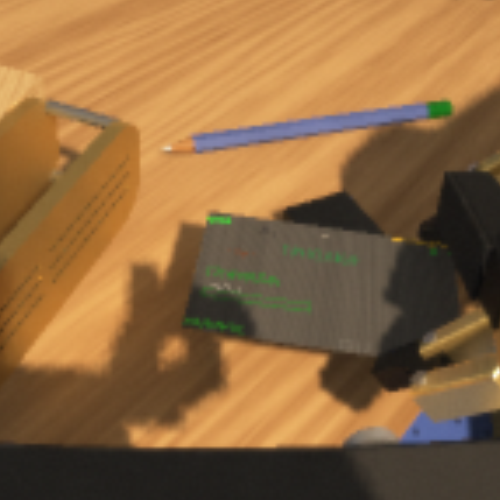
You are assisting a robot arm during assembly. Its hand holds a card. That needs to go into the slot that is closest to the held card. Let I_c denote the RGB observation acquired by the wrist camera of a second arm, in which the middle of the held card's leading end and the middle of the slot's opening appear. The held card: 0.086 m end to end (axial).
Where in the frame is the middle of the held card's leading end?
[196, 265]
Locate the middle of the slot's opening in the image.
[93, 230]
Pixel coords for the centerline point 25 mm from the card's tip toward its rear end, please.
[273, 276]
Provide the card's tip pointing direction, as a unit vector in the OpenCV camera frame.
[-0.98, -0.14, 0.15]
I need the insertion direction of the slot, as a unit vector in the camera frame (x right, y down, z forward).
[-0.90, -0.29, 0.32]
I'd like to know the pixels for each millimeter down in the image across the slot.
3.0
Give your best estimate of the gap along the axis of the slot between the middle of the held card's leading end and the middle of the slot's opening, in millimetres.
37.4
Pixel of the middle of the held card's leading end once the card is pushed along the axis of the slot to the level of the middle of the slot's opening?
[93, 230]
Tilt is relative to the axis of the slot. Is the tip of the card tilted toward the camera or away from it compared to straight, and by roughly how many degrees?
Toward the camera, 10°
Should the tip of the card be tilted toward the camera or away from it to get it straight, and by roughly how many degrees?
Away from the camera, 10°
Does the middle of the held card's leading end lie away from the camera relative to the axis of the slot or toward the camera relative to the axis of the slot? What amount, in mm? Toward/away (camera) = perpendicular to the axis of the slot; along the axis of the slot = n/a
Hard to tell from this view: somewhere between 9.0 mm toward and 5.0 mm away. I'd look again from closer, or from another side.
